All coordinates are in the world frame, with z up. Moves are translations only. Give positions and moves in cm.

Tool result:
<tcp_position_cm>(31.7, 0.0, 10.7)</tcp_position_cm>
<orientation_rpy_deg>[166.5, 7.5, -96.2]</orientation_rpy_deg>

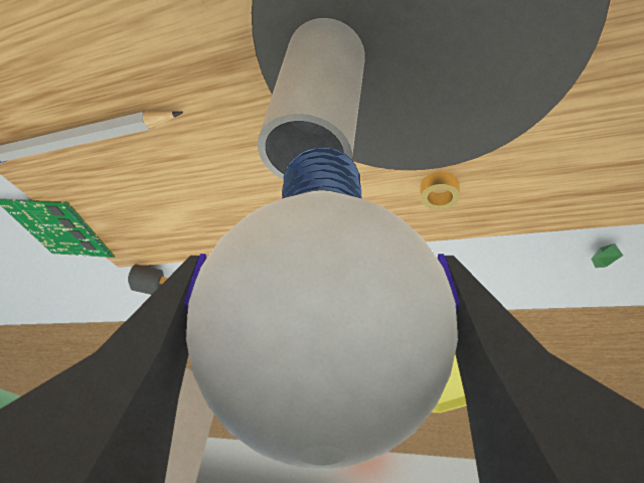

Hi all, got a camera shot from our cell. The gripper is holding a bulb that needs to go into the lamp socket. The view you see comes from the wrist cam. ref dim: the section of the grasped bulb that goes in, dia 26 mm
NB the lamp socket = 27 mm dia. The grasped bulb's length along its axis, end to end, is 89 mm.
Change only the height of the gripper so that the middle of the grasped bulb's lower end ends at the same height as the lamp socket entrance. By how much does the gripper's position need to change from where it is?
(0.0, 0.0, -0.6)
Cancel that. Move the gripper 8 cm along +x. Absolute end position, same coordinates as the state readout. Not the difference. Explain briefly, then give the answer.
Now at (31.7, 0.0, 10.7)
Move by (8.0, 0.0, 0.0)
x: 31.7 + 8.0 = 39.7
y: 0.0 + 0.0 = 0.0
z: 10.7 + 0.0 = 10.7
Final answer: (39.7, 0.0, 10.7)
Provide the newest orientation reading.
[166.5, 7.5, -96.2]
